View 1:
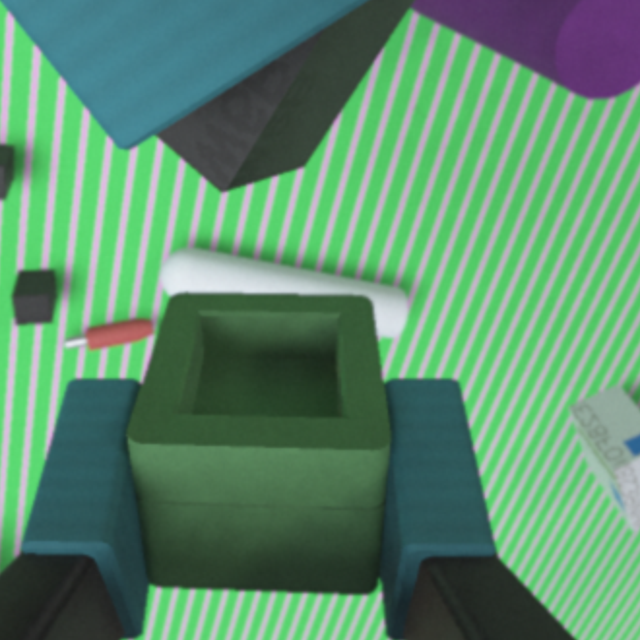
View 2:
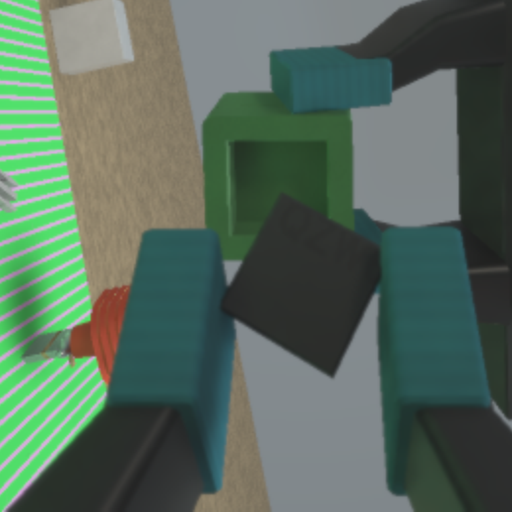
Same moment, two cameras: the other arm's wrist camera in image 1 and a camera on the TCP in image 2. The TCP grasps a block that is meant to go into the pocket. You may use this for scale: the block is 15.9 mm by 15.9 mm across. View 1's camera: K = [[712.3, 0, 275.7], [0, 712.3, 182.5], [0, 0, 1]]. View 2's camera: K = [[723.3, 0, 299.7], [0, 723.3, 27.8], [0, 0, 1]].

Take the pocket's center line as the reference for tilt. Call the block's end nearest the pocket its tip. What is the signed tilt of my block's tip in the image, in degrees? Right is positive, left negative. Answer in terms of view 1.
-30.4°

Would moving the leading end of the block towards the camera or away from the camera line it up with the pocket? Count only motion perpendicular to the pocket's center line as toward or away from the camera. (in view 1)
Away

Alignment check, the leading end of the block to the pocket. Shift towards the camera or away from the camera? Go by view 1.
Away

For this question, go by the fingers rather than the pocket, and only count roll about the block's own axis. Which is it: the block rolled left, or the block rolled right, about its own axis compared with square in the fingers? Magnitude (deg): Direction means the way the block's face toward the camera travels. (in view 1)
Left, 28.8°

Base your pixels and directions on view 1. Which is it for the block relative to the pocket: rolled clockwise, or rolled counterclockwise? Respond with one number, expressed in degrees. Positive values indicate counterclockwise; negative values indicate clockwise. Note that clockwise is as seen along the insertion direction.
-28.7

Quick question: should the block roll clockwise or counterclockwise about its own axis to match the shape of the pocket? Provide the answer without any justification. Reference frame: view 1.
Counterclockwise

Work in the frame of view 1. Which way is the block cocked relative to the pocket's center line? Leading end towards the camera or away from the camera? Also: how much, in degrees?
Away, 3.6°

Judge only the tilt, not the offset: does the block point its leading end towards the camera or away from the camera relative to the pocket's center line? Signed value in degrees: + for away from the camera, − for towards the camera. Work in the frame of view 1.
+3.6

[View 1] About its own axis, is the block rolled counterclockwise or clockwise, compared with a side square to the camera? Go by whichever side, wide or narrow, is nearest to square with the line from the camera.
Clockwise

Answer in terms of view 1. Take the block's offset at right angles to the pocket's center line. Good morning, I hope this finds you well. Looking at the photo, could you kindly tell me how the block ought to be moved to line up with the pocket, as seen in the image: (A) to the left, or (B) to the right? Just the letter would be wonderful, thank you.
B

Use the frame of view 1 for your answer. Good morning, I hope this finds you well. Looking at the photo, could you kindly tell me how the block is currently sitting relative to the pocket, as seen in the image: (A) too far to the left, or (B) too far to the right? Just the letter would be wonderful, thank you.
A
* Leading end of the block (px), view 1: (205, 131)
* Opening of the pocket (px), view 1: (264, 358)
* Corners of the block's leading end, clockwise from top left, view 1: (101, 89), (193, 84), (296, 168), (220, 192)
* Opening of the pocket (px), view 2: (278, 189)
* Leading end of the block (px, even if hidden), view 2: (311, 293)
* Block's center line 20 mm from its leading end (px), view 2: (305, 280)
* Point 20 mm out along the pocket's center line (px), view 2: (269, 229)
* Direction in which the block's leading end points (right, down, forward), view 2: [0.05, 0.41, 0.91]
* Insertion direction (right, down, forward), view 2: [0.04, -0.11, 0.99]
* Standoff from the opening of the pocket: 33.0 mm
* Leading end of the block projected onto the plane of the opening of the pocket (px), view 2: (315, 212)
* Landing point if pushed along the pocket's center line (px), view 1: (220, 397)

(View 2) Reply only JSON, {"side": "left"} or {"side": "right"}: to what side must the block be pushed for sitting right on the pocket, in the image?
{"side": "left"}
